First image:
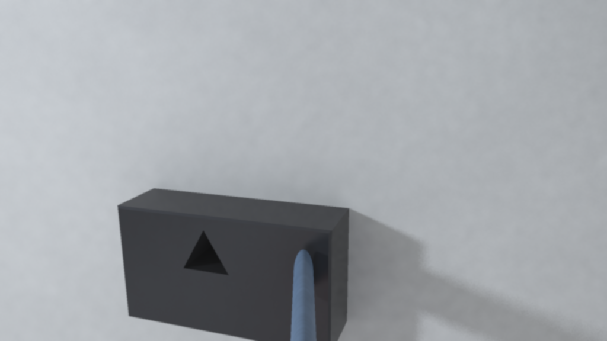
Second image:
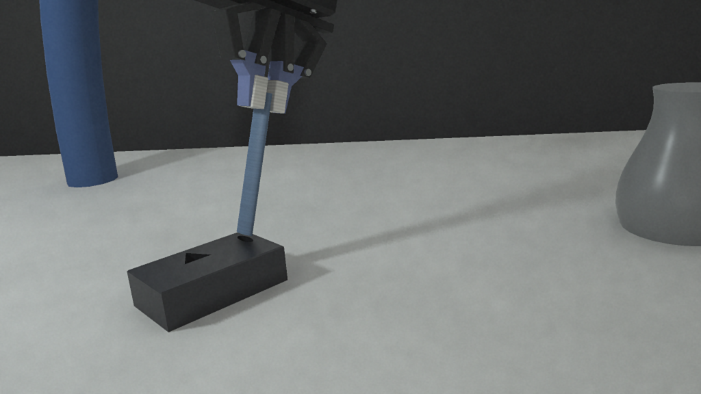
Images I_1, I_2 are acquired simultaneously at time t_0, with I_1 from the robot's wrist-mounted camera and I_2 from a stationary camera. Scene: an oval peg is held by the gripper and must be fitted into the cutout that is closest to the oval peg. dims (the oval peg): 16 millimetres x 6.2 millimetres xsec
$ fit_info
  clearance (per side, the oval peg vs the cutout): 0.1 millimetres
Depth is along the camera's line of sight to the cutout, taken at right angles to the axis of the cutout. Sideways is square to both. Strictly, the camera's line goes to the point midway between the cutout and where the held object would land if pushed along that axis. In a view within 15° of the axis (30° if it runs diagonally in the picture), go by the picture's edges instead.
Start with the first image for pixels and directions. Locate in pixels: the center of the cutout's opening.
(304, 272)
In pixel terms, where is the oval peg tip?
(303, 272)
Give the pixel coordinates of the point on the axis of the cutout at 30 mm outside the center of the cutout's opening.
(269, 318)
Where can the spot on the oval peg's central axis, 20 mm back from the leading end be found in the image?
(303, 302)
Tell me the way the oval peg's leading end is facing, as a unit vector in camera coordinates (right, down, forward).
[0.00, -0.23, 0.97]
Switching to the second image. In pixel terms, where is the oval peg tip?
(244, 233)
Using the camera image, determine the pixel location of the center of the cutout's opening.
(245, 238)
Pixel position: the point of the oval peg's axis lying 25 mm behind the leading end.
(249, 195)
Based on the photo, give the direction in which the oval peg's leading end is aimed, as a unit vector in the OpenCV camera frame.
[-0.15, 0.99, 0.06]
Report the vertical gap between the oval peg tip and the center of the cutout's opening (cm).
0.32
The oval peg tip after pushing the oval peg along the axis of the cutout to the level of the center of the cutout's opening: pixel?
(245, 238)
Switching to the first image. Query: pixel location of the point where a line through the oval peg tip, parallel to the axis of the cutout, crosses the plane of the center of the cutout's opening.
(306, 268)
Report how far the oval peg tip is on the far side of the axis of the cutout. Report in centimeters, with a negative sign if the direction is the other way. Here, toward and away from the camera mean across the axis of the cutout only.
-0.16
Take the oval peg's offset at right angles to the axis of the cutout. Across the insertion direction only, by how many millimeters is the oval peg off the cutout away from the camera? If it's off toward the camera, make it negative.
-1.6 mm
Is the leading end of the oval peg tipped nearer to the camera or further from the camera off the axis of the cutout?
further
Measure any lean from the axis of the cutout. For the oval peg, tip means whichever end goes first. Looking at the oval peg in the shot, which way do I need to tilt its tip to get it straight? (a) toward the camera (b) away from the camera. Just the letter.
a
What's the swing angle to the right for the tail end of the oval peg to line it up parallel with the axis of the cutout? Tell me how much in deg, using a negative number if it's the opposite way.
-15
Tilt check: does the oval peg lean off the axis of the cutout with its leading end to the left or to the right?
left
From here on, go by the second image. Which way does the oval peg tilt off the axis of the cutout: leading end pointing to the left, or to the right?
left
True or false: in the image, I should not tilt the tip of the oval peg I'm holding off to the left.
True
